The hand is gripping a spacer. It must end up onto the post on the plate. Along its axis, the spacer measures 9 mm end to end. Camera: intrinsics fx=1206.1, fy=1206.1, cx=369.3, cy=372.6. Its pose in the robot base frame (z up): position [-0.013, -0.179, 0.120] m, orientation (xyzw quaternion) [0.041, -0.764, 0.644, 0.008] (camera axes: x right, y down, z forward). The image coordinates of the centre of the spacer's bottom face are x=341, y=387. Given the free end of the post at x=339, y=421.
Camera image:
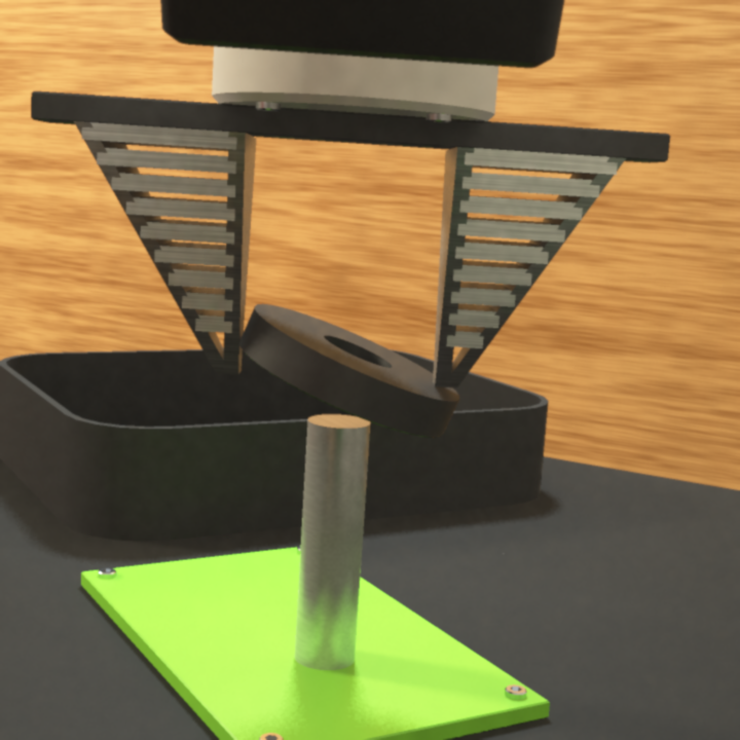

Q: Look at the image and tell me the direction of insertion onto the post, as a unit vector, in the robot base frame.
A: [0.00, 0.00, -1.00]
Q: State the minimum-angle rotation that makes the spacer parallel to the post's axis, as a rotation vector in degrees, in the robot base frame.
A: [-1, 20, 0]
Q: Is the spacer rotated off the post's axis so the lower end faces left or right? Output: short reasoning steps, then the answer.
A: Lower end at x=341, y=387
10 mm back along its center line: x=360, y=346
If it were straight, that would be at x=344, y=342
The difference has a component of 15.8 px right
At about 4.53 px/mm, that's 15.8 / 4.53 = 3.5 mm
Its top leans asin(3.5 / 10) = 20° that way, so its lower end points left
So: Left
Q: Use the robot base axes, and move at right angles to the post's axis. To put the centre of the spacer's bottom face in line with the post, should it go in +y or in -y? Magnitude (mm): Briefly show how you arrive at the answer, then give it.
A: Move right ≈ -0.1 mm, along [-1.00, -0.06, 0.00]
Move away from the camera ≈ 6.0 mm, along [0.06, -1.00, 0.00]
y: -0.1 × -0.06 + 6.0 × -1.0 = -6.0 mm
So: 6.0 mm -y
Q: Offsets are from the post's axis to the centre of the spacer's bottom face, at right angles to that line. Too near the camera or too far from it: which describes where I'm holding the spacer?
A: Too near the camera.
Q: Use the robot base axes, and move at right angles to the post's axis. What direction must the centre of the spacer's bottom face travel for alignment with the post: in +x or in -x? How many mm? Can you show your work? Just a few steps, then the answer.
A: Move right ≈ -0.1 mm, along [-1.00, -0.06, 0.00]
Move away from the camera ≈ 6.0 mm, along [0.06, -1.00, 0.00]
x: -0.1 × -1.0 + 6.0 × 0.06 = 0.5 mm
So: 0.5 mm +x
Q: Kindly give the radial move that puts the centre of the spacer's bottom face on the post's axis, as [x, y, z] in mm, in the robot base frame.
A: [0.5, -6.0, 0.0]
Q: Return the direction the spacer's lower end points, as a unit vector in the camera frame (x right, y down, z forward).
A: [-0.41, 0.90, 0.16]
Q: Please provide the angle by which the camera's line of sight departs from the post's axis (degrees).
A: 78
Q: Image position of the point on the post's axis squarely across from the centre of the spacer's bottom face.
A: x=341, y=382
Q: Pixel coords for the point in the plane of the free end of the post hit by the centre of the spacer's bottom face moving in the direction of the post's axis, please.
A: x=339, y=426
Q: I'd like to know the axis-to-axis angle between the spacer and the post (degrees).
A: 20
